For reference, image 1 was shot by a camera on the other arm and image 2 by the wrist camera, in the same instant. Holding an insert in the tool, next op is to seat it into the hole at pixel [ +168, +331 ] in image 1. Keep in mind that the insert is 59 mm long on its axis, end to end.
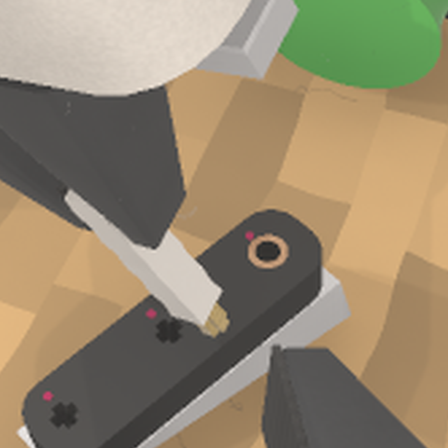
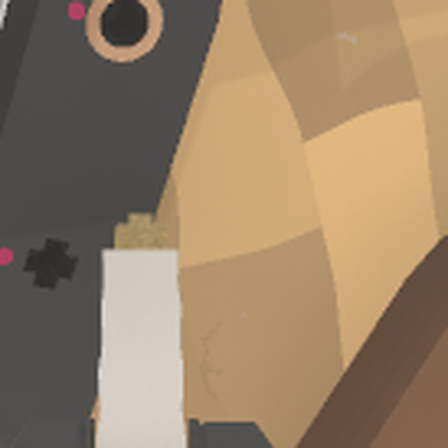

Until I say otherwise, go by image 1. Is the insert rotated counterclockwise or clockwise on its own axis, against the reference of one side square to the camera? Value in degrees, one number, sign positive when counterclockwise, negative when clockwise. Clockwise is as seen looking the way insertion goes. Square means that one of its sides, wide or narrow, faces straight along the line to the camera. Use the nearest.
26
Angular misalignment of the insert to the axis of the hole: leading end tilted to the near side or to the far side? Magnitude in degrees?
Near side, 2 degrees
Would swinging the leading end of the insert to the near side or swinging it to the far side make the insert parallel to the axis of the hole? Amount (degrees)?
Far side, 2 degrees
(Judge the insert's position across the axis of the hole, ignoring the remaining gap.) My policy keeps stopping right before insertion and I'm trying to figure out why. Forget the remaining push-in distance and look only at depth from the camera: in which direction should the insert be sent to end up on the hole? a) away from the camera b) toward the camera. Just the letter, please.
a
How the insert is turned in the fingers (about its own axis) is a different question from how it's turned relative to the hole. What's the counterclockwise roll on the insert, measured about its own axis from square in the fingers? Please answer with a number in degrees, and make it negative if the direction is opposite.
0
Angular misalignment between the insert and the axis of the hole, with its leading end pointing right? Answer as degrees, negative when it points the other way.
19
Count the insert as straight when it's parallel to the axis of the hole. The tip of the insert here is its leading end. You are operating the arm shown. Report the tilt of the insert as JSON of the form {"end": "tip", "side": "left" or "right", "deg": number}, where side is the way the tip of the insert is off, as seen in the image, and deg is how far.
{"end": "tip", "side": "right", "deg": 19}
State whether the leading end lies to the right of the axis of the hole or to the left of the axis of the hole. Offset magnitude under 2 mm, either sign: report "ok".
Right
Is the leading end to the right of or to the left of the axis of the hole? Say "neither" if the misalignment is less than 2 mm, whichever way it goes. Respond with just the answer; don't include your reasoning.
Right
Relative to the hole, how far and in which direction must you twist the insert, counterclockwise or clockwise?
Twist it 19° clockwise.
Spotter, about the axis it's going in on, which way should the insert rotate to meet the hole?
Clockwise
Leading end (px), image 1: [216, 324]
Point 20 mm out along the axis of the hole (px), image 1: [159, 285]
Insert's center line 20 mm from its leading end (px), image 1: [178, 282]
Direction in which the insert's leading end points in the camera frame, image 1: [0.50, 0.52, 0.70]
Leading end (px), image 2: [141, 232]
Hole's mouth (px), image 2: [51, 264]
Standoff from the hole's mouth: 4.1 mm
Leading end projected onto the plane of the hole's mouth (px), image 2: [131, 219]
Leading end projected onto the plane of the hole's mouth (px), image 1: [218, 334]
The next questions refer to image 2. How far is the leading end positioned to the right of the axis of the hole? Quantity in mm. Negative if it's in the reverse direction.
9.9
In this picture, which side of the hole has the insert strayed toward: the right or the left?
It has strayed toward the right.
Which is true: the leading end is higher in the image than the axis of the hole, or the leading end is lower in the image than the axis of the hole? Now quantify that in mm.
Higher, 4.6 mm
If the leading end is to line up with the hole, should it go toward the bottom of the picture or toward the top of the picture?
Down
